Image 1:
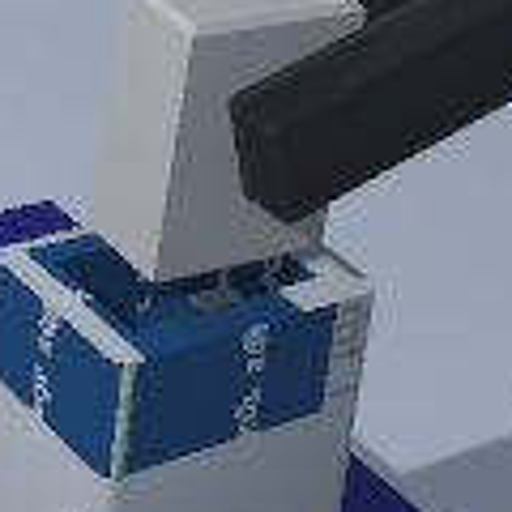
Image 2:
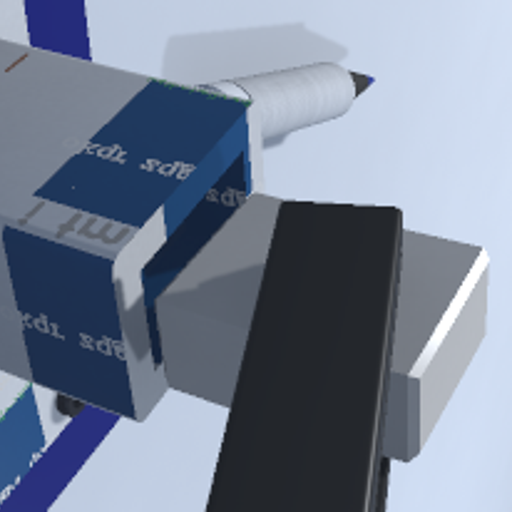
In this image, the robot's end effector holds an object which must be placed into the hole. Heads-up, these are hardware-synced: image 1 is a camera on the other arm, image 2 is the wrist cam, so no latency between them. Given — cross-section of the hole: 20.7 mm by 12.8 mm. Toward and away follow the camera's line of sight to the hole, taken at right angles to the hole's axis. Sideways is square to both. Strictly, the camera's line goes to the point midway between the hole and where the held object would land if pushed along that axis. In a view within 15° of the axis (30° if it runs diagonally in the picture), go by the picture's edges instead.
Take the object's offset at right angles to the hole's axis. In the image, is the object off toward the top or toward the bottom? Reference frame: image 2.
Bottom
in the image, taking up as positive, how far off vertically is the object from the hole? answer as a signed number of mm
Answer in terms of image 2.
-2.4 mm
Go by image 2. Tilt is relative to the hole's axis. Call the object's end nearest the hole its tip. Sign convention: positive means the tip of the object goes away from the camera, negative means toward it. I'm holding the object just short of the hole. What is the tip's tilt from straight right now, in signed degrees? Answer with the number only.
2.1
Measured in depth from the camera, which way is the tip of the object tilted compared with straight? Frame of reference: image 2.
Away from the camera
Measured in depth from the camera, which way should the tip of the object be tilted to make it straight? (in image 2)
Toward the camera
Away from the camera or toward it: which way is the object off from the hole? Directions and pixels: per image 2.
toward
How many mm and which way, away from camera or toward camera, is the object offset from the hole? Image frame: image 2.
1.0 mm toward the camera.
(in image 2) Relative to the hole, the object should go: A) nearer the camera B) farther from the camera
B
